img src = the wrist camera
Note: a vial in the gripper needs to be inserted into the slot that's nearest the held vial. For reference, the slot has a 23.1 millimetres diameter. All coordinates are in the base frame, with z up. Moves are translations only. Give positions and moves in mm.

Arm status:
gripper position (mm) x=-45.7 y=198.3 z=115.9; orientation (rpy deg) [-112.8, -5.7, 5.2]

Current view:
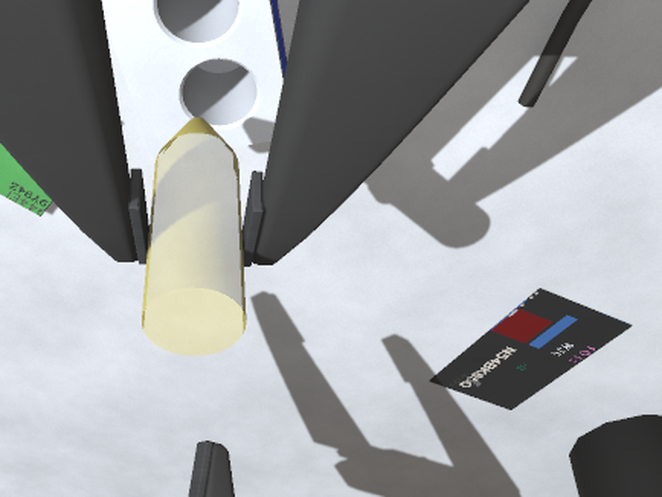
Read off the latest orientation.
[-112.8, -5.7, 5.2]

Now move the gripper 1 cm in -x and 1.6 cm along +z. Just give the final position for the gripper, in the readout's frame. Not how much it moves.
x=-55.7 y=198.3 z=131.9
